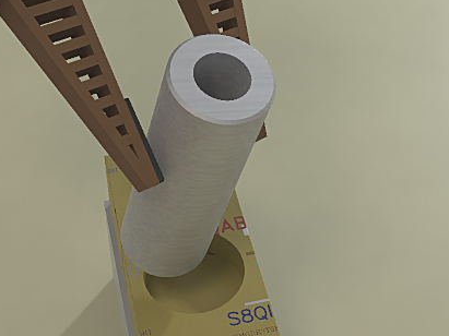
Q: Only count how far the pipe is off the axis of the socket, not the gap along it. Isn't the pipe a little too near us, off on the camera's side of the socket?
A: No

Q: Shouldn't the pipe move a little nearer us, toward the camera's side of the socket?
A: Yes

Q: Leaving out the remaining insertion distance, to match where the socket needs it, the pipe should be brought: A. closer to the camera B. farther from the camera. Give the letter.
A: A

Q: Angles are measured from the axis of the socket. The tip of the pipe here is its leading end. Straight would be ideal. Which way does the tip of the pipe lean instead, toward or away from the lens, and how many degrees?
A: Away from the lens, 10°

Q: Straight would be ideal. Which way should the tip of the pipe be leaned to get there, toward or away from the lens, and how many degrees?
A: Toward the lens, 10°

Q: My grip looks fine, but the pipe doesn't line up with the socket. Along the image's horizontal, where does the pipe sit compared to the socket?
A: To the left of it.

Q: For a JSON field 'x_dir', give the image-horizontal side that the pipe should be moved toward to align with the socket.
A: right

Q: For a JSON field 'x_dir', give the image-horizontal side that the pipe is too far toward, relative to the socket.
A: left

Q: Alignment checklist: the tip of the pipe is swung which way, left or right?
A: left

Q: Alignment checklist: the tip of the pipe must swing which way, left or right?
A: right
